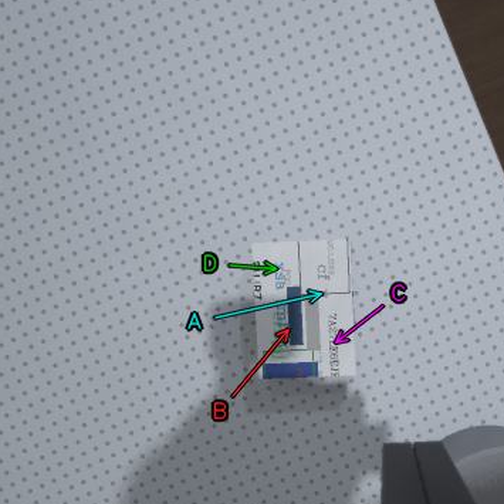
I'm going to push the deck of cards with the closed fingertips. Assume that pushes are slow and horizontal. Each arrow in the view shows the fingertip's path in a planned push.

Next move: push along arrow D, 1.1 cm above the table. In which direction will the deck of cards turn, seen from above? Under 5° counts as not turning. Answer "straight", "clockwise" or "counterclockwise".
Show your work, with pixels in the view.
The push goes from (229, 265) to (276, 268).
In the view, it goes mostly right.
The center of mass is at (306, 308).
The push's line passes above the center of mass.
Pushing right, above the center of mass, turns it clockwise.
Answer: clockwise
